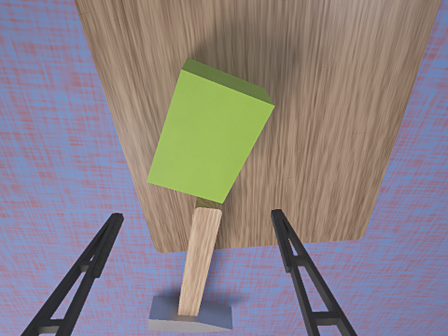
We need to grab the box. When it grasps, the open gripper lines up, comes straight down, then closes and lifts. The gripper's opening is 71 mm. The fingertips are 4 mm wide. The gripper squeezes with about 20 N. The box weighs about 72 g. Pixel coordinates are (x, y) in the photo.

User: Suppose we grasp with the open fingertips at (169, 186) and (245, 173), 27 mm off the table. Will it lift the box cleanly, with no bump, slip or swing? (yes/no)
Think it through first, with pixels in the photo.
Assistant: Way in: clear.
The fingers overlap it by 15 mm from their tips.
They meet a corner or a slope.
That's too steep for friction to hold.
Answer: no
